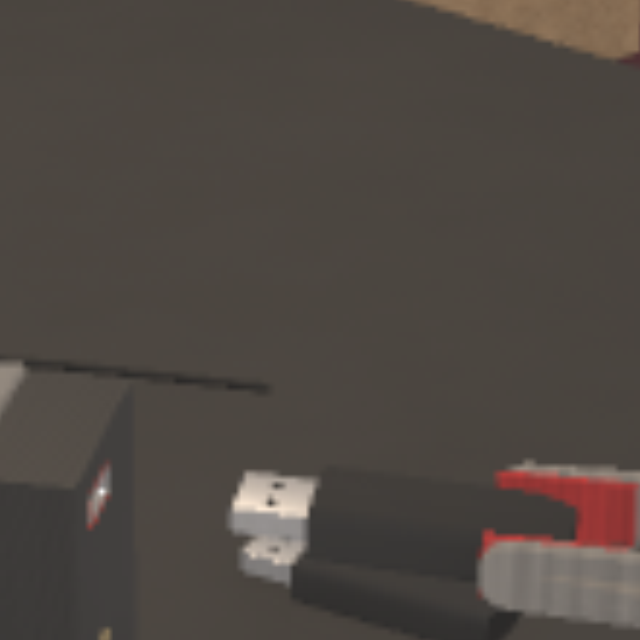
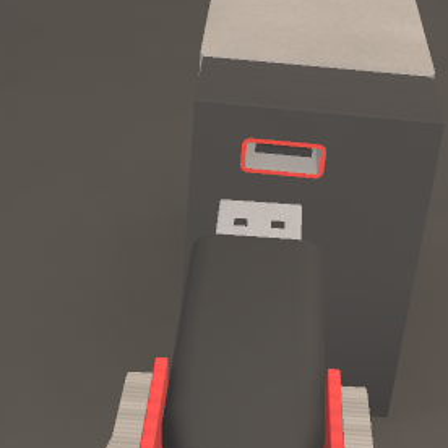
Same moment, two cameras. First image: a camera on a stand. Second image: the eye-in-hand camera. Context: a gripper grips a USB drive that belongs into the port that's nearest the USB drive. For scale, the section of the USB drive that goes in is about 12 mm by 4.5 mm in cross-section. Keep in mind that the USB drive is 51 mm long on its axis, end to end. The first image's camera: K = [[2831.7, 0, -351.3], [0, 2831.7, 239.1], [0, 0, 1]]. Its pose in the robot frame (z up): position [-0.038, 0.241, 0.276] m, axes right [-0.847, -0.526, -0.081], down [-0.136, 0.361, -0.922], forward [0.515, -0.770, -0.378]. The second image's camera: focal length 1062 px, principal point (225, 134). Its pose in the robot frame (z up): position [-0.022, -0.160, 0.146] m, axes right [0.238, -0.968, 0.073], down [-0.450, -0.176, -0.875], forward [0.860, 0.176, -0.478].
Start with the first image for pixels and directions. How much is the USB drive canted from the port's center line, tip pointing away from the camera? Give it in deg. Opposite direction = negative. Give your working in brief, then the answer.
If it were straight, the USB drive would be seen about 81° from end-on
It's seen about 81° from end-on
Its tail end leans 81 - 81 = 0°
So: 0

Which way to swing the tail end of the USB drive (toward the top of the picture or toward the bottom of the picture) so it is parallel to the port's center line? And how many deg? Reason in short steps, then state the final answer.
Tip at (238, 501)
30 mm back along its center line: (432, 527)
If it were straight, that would be at (432, 521)
The difference has a component of 6.1 px toward the bottom of the picture
At about 6.48 px/mm, that's 6.1 / 6.48 = 0.9 mm
Its tail end leans asin(0.9 / 30) = 2° that way, so its tip points toward the top of the picture
So: Up, 2 degrees

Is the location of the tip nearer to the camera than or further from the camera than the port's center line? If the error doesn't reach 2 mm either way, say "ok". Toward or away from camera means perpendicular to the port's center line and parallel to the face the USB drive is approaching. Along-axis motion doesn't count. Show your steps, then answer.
The first image: tip at (238, 501), port at (98, 495)
The second image: tip at (260, 213), port at (283, 158)
Let g be the gap along the axis, d the offset away from the first image's camera, and s the offset downward in the first image
s ≈ -1.4 mm
In the first image it looks 21.8 mm out along the axis: 0.98 g + 0.21 d = 21.8
In the second image it looks -3.2 mm across the axis (right is positive): 0.84 d - 0.54 s = -3.2
Solving: g = 23.3 mm, d = -4.7 mm
So: Nearer
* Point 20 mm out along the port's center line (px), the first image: (221, 508)
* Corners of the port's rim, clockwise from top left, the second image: (247, 141), (322, 148), (318, 174), (244, 167)
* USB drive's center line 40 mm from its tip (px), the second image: (244, 409)
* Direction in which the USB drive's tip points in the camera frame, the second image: [0.07, -0.50, 0.86]
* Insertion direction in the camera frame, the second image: [0.06, -0.47, 0.88]
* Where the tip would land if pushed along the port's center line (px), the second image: (264, 138)
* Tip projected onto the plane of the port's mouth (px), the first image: (93, 486)
